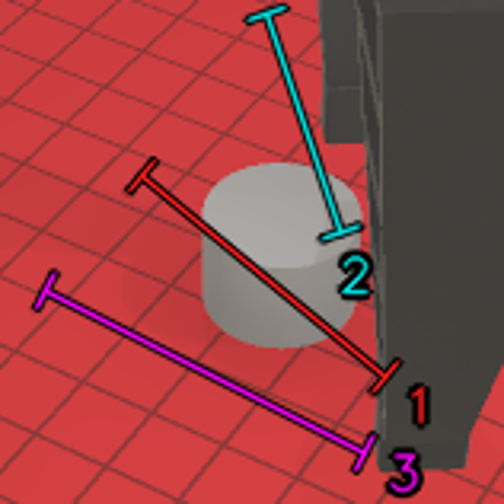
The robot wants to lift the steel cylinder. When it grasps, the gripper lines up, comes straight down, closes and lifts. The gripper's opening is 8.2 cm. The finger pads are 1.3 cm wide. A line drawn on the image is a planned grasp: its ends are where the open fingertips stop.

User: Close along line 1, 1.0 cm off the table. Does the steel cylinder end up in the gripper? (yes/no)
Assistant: yes
